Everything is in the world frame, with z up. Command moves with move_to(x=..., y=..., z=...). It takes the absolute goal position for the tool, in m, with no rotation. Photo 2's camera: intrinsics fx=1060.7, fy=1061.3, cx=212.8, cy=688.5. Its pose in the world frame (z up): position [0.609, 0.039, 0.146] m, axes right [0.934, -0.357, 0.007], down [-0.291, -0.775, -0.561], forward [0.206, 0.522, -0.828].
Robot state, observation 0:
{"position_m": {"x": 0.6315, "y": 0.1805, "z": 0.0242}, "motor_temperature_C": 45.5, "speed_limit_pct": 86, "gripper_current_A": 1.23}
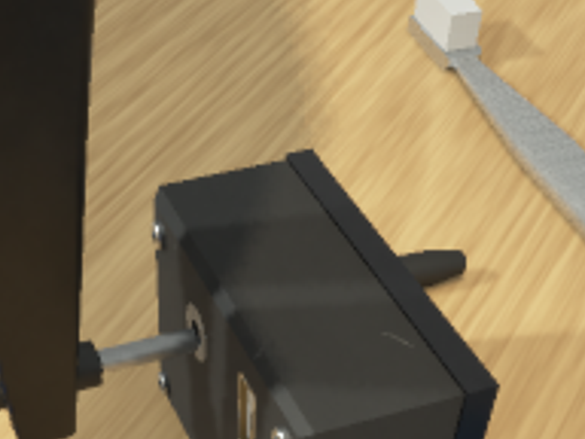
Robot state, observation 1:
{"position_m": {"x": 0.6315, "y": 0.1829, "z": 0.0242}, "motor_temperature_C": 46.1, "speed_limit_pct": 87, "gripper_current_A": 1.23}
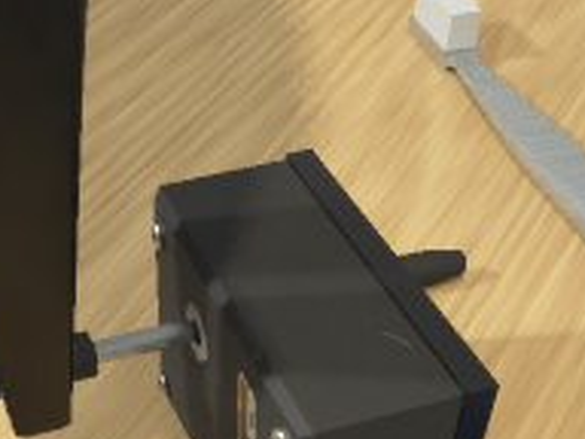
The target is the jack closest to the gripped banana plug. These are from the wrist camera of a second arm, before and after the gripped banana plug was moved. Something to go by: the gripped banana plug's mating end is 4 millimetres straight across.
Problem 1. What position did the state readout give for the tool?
{"x": 0.6315, "y": 0.1829, "z": 0.0242}

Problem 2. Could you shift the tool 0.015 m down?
move_to(x=0.6315, y=0.1829, z=0.0092)

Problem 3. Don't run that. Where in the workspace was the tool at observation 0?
{"x": 0.6315, "y": 0.1805, "z": 0.0242}
